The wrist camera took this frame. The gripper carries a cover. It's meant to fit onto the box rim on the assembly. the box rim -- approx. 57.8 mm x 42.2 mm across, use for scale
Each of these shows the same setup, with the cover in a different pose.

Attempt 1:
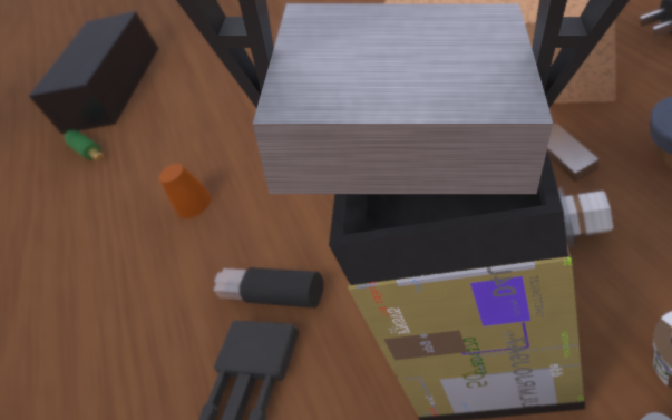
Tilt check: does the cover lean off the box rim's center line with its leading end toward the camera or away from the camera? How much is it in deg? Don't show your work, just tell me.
4° away
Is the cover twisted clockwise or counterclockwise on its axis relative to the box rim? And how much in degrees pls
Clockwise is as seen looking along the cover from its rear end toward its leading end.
0°
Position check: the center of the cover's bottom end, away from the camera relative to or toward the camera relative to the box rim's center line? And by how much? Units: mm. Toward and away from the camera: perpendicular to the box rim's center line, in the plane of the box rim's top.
3.0 mm away
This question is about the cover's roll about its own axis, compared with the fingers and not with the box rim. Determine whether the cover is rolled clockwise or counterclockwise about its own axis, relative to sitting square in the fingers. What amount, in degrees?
0°
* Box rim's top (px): [438, 164]

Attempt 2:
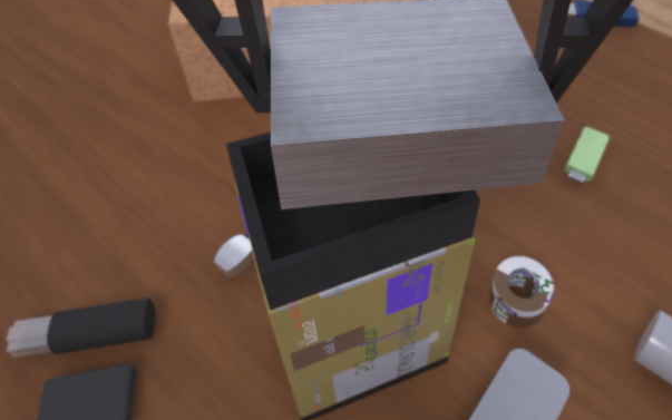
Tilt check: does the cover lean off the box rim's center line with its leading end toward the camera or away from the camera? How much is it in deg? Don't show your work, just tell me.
1° toward
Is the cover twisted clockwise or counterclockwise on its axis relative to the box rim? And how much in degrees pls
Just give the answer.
13° clockwise
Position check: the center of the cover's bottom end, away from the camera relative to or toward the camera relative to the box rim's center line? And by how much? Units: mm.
4.3 mm away
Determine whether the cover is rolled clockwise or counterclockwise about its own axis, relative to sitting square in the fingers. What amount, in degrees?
9° counterclockwise
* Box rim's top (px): [348, 170]

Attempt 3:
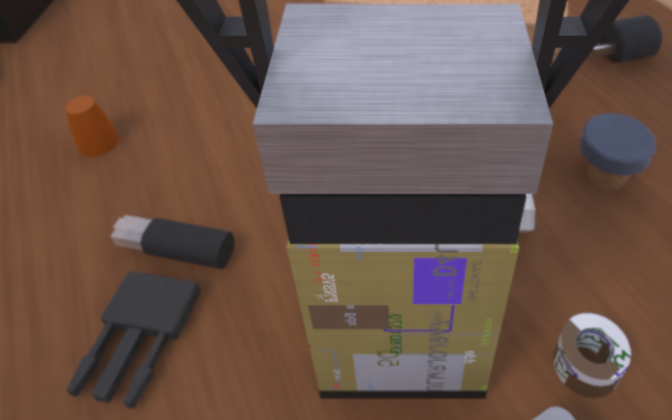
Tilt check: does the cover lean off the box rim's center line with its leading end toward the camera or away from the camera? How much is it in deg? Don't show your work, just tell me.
0°
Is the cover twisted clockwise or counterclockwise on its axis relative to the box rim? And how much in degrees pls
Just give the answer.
0°
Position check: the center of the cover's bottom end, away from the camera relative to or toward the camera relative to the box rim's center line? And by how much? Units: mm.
0.0 mm
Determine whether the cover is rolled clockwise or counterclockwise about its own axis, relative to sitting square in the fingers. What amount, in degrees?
0°
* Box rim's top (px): [403, 133]

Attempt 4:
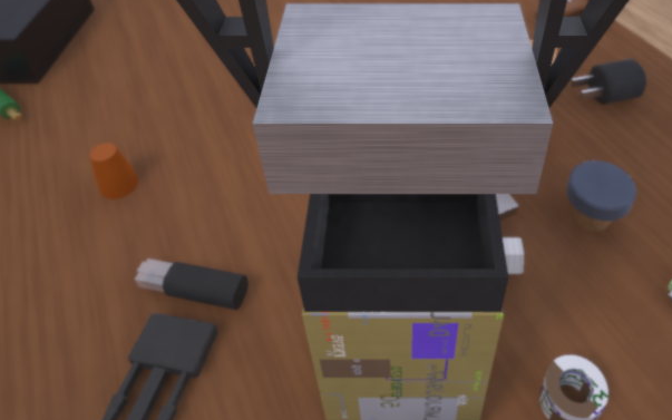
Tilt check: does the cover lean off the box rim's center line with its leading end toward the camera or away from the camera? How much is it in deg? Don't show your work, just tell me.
0°
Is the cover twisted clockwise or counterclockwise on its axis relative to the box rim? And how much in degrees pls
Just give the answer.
0°
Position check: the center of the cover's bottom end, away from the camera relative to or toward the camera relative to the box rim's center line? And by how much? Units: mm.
0.0 mm
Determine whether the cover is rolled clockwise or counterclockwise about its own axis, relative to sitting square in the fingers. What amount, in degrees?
0°
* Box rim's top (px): [402, 214]

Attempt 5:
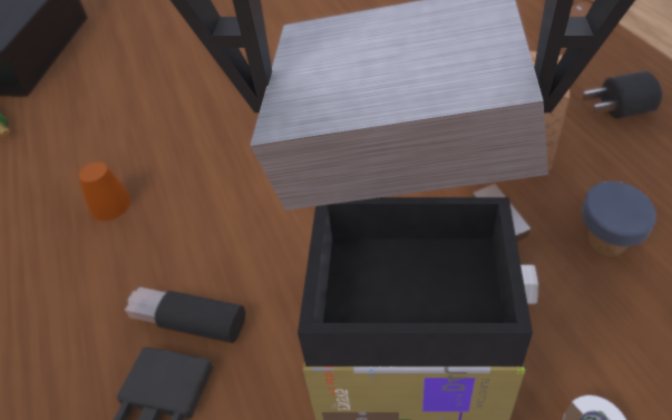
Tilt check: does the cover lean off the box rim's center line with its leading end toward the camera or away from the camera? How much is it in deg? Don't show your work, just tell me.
0°
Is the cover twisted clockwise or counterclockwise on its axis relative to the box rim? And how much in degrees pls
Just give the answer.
0°
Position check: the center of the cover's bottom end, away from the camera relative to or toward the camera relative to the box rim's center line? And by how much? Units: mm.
17.5 mm away
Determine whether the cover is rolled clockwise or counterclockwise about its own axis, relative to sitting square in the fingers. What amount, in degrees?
0°
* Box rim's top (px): [413, 258]

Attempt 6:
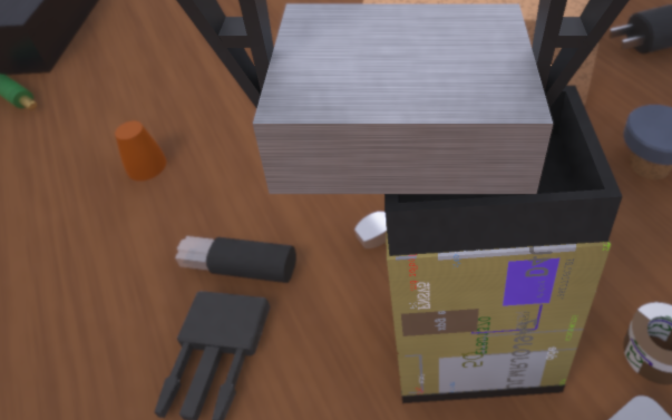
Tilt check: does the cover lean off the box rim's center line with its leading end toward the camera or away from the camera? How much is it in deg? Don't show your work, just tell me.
0°
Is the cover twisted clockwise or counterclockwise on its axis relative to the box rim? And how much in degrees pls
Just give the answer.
3° clockwise
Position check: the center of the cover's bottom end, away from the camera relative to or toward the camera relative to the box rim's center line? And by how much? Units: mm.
3.4 mm toward
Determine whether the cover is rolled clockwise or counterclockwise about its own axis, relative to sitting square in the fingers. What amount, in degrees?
0°
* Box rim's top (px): [489, 142]

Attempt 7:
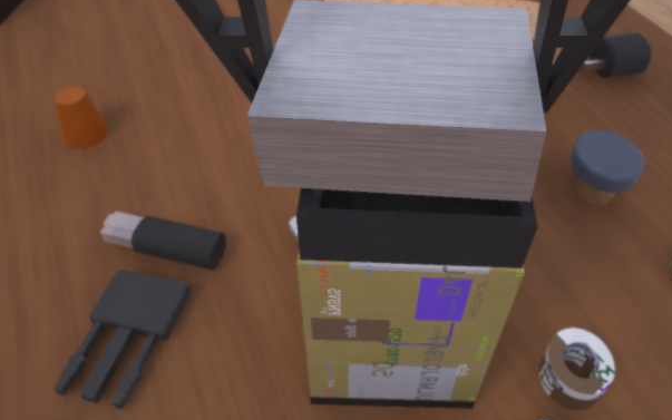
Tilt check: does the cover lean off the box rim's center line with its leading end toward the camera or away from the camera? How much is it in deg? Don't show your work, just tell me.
1° toward
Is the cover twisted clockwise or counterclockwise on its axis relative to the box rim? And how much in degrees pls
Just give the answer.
4° clockwise
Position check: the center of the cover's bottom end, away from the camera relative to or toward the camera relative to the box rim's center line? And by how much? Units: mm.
1.9 mm away
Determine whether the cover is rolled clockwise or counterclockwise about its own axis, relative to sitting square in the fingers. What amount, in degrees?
4° clockwise
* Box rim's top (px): [416, 155]

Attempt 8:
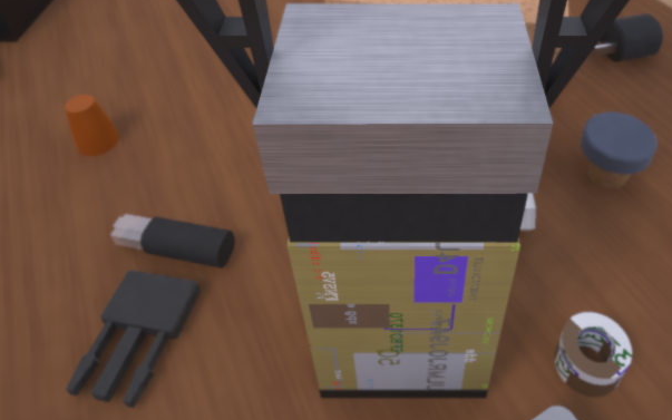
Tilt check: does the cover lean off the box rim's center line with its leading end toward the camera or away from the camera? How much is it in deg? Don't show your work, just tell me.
0°
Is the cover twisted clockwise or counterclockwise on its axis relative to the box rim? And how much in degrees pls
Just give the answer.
0°
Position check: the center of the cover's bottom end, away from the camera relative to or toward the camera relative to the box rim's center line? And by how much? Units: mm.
0.0 mm
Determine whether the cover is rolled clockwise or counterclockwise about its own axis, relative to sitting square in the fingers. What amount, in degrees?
0°
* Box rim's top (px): [403, 131]
